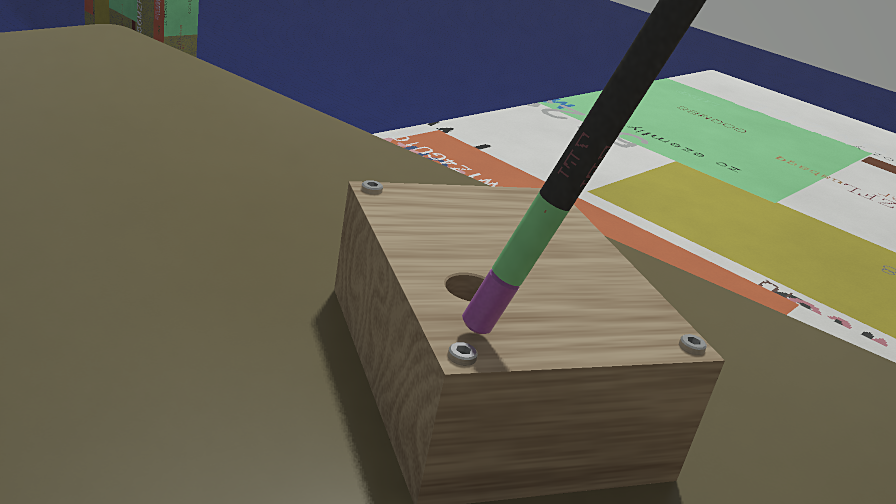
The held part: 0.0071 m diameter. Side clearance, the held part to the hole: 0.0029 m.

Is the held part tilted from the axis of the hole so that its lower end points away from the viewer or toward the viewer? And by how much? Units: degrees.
Toward, 3°
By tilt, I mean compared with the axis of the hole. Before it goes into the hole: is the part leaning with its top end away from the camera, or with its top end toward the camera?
away
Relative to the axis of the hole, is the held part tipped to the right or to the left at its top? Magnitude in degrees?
Right, 17°
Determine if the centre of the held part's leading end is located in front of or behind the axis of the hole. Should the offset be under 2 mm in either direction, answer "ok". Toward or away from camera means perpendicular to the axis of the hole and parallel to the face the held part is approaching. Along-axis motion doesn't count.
In front
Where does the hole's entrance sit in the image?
(472, 287)
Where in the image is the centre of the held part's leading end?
(474, 326)
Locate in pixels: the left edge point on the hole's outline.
(446, 281)
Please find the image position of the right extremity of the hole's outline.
(498, 293)
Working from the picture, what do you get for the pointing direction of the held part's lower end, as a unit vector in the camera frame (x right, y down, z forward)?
[-0.47, 0.79, 0.40]
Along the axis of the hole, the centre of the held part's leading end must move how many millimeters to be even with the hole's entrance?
3 mm
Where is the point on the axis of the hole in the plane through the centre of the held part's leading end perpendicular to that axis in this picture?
(474, 277)
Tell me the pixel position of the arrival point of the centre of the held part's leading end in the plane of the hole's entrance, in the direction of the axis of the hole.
(472, 336)
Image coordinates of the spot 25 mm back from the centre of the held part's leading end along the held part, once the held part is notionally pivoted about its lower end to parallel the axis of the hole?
(498, 222)
